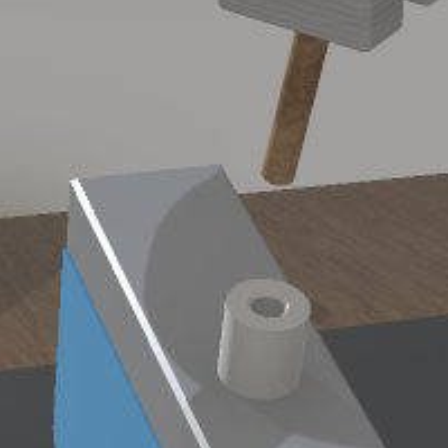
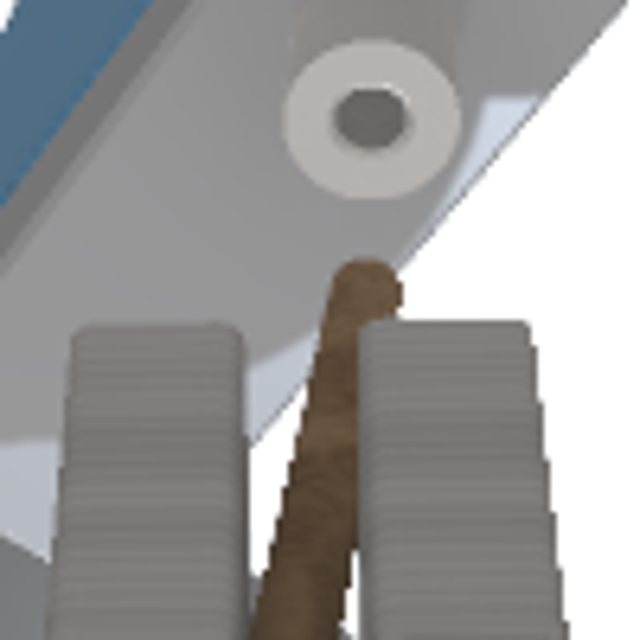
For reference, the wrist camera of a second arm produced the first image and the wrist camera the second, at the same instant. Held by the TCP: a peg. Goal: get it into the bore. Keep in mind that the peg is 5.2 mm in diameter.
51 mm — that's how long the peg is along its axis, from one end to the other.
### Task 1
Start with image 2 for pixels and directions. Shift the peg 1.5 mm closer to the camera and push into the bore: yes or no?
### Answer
No. Swing the peg's tail end 4.7° right and 3.6° farther from the camera, pivoting on its tip. Then make that move, and guide it straight in.
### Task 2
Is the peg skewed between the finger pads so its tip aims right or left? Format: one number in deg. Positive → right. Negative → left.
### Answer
+6.6
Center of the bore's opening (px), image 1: (268, 304)
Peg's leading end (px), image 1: (276, 178)
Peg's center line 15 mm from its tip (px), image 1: (297, 94)
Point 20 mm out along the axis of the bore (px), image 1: (282, 201)
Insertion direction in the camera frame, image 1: [-0.15, 0.77, 0.62]
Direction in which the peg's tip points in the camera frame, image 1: [-0.24, 0.78, 0.58]
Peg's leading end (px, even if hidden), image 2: (367, 288)
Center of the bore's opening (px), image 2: (371, 121)
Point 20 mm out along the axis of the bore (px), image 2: (369, 245)
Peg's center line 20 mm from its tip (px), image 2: (339, 422)
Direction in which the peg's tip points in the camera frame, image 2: [0.18, -0.48, 0.86]
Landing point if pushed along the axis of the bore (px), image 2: (370, 139)
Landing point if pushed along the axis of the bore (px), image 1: (260, 300)
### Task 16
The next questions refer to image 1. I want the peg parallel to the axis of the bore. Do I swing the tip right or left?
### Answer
Right
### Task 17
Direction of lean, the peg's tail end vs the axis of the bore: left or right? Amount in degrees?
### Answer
5.5° right
